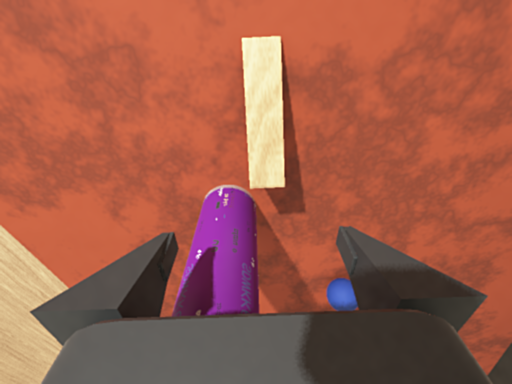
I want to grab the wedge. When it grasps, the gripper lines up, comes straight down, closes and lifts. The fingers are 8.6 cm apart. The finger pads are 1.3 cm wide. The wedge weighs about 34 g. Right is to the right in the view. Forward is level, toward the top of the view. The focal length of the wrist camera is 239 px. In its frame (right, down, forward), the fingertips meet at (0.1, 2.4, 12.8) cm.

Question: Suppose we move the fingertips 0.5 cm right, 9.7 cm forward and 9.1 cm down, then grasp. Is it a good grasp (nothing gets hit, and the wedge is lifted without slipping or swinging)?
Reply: No.
